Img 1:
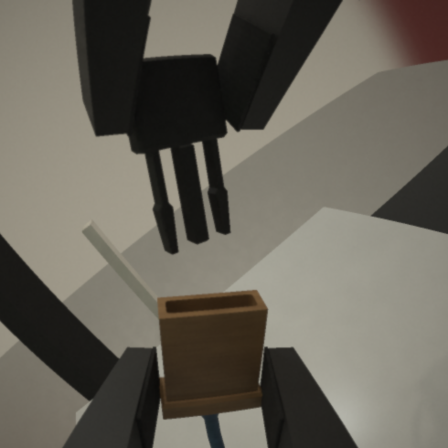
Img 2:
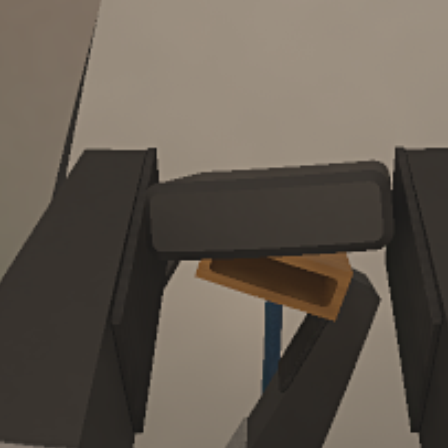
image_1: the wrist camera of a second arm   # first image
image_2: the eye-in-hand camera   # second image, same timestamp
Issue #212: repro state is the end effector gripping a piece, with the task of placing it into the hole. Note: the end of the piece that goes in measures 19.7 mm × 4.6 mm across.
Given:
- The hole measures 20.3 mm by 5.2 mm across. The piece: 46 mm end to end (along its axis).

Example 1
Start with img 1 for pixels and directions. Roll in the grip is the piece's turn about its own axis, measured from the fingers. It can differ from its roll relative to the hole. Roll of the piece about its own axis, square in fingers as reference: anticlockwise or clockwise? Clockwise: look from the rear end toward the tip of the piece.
anticlockwise
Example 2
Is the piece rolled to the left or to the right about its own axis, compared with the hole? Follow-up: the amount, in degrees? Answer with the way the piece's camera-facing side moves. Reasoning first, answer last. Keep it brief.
Across its tip, its midline runs from (168,252) to (226,231)
Matched to the hole, that would run from (164,248) to (231,234)
So it's rolled about 23° to the right
=> right, 23°
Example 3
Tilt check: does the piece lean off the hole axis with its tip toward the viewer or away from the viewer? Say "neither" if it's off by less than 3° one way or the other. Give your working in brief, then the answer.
If it were straight, the piece would be seen about 68° from end-on
It's seen about 70° from end-on
Its rear end leans 70 - 68 = 2° away from the viewer, so its tip points toward the viewer
=> neither
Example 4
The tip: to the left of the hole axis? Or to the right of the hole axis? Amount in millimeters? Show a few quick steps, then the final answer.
Tip at (198,241), hole at (211,303)
Gap along the axis ≈ 8.0 mm
Pushed straight in, it lands at (198,269)
Its miss has a component of 12.8 px to the left
Scale that way ≈ 4.1 px/mm
Offset = 12.8 / 4.1 = 3.1 mm
=> left, 3.1 mm
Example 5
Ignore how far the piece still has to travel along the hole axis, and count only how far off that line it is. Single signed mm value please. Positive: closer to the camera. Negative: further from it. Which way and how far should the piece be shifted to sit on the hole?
17.1
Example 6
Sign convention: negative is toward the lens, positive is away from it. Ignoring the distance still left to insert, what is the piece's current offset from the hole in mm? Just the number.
17.1
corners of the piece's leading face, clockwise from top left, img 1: (164,250), (221,229), (231,232), (172,254)
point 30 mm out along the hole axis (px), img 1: (213,166)
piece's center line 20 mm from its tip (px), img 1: (185,164)
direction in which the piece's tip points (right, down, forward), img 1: [0.15, 0.89, 0.43]
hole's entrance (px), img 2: (273,275)
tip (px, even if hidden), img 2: (309,183)
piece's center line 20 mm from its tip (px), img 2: (294,194)
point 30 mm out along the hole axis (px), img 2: (272,340)
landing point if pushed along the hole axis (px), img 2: (307,174)
